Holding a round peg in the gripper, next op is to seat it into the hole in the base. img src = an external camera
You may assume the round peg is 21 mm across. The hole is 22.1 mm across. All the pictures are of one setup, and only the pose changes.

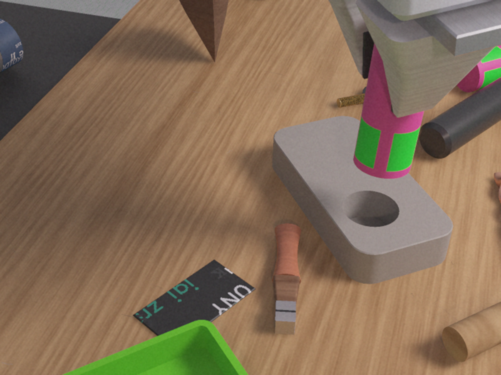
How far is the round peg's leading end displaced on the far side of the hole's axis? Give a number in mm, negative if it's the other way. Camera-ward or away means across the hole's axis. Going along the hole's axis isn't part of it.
-2.5

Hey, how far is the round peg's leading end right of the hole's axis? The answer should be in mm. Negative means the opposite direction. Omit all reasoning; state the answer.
1.5

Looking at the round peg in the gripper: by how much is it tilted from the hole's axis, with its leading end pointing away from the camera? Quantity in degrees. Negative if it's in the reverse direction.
-5

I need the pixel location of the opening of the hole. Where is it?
(370, 208)

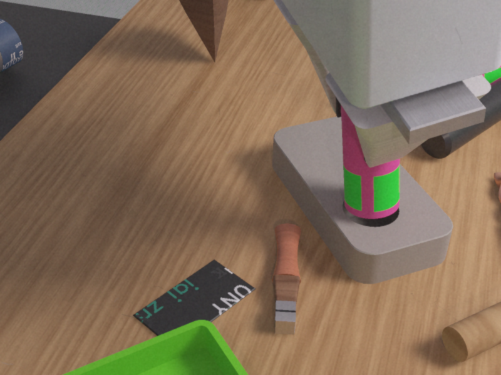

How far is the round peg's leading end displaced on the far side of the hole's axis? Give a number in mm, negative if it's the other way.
0.1

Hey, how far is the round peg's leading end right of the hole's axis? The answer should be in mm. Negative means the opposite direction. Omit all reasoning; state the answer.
0.1

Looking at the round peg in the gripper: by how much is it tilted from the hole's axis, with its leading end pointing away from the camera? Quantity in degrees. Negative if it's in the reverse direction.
-4

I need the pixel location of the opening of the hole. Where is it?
(370, 208)

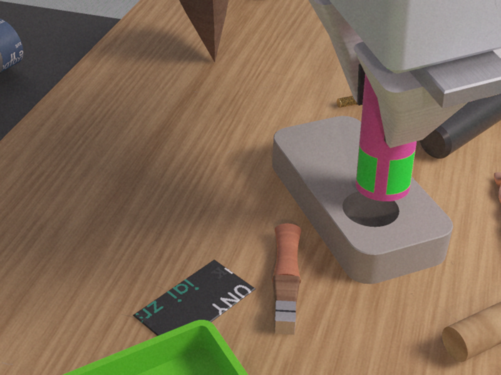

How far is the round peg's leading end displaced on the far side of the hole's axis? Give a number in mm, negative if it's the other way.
7.3

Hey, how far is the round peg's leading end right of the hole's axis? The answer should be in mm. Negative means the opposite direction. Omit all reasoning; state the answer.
3.2

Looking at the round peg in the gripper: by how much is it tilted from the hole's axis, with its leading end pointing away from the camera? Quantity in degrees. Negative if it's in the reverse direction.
-3

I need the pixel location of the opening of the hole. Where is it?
(370, 208)

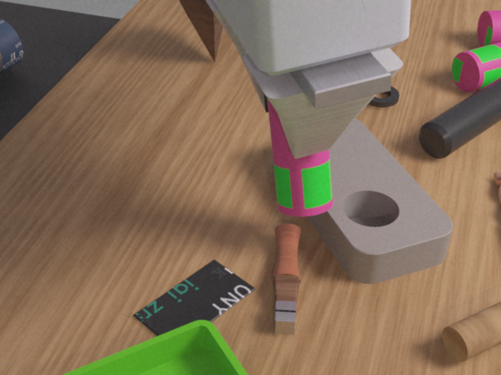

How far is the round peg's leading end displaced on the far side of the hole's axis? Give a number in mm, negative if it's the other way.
-7.9

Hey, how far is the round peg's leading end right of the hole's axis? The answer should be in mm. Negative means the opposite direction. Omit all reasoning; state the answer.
-25.0

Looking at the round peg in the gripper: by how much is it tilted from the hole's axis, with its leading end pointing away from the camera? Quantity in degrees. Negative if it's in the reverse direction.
-16

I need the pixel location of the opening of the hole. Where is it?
(370, 208)

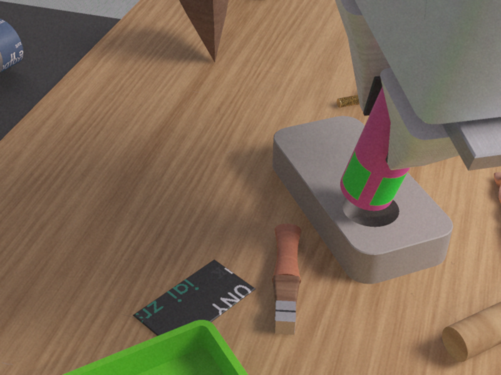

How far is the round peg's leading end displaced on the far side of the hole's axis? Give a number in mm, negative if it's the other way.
-1.2

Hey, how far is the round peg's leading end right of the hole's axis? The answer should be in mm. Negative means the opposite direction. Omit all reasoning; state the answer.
-2.6

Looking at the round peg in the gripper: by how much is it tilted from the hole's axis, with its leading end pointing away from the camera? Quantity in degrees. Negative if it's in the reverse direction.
8

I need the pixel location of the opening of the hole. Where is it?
(370, 208)

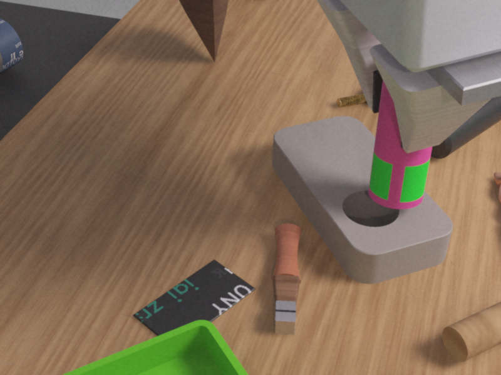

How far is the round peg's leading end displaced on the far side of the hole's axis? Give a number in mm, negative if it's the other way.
4.6

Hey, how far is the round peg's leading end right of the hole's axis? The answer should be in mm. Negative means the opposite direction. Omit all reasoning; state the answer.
8.5

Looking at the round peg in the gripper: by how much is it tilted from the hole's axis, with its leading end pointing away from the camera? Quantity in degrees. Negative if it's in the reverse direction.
-6

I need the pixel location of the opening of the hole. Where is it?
(370, 208)

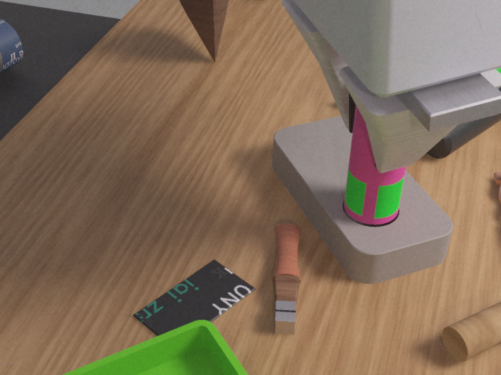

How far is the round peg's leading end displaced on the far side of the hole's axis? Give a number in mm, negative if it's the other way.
0.0

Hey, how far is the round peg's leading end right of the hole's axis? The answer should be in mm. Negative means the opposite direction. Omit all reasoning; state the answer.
0.0

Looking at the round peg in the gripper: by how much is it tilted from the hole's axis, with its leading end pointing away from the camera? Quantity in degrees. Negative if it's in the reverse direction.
0

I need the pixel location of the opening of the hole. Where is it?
(370, 208)

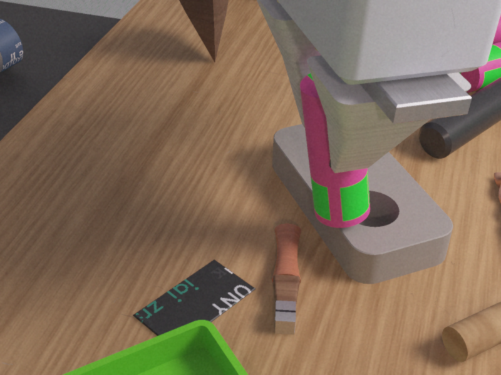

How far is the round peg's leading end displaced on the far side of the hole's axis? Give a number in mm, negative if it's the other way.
-6.6

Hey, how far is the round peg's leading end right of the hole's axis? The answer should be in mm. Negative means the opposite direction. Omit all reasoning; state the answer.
-10.7

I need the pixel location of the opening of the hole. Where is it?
(370, 208)
